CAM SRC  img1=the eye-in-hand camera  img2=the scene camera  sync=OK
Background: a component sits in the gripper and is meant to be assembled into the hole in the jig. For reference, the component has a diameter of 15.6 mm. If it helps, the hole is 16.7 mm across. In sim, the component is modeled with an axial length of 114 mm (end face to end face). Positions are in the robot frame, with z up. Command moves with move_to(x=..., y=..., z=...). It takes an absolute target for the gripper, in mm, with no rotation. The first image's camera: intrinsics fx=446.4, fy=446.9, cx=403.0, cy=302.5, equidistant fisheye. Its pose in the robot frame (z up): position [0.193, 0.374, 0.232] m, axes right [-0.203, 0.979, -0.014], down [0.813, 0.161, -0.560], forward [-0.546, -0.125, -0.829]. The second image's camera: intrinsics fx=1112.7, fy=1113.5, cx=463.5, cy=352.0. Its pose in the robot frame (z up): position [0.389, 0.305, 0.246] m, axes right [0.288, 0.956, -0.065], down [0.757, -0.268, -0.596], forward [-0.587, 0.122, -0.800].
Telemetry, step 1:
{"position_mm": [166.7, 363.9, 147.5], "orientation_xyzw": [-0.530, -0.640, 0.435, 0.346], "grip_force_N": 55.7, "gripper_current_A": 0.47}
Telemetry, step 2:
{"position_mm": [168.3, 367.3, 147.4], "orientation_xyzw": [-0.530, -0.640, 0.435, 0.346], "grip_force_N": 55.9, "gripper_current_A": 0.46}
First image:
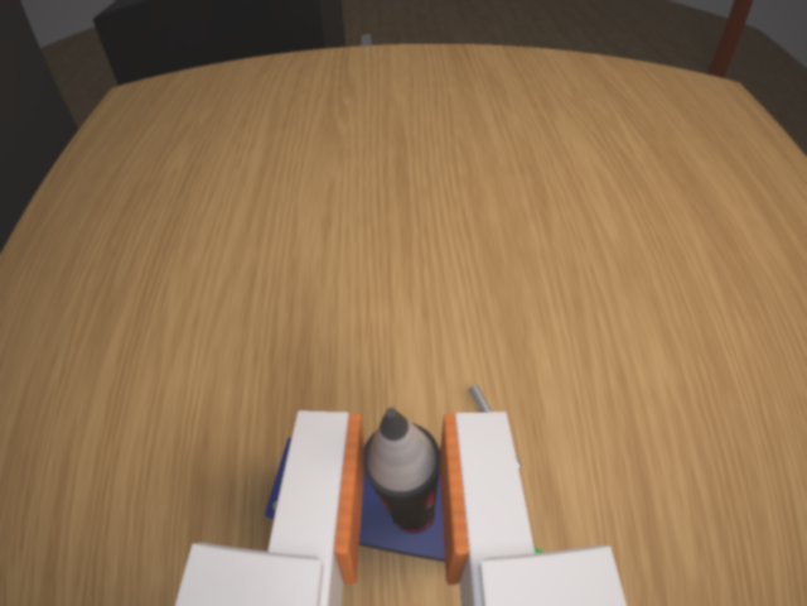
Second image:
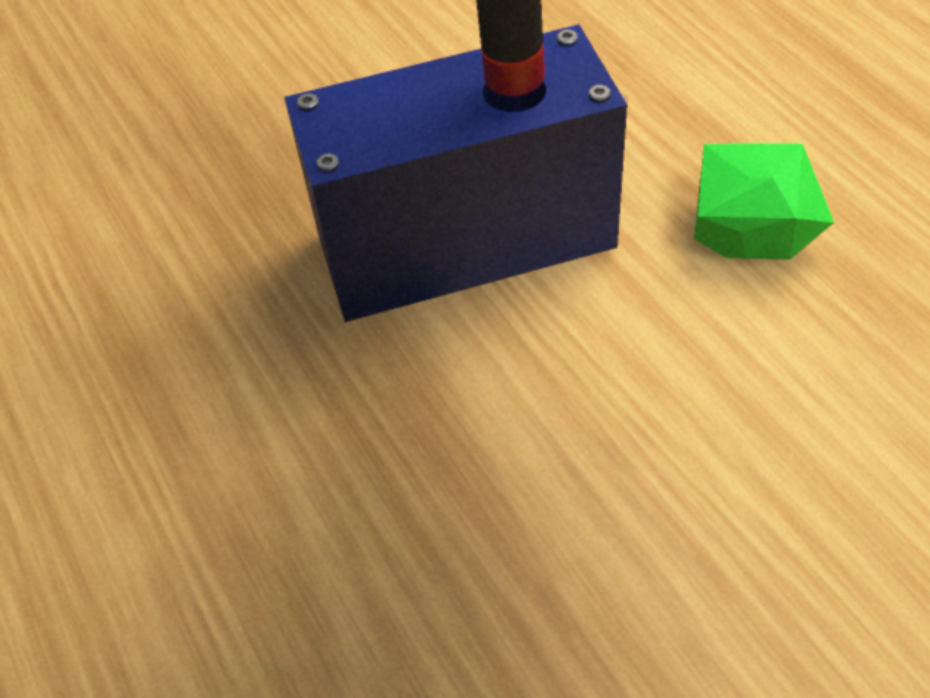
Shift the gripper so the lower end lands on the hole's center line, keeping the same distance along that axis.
move_to(x=168.0, y=367.2, z=147.4)
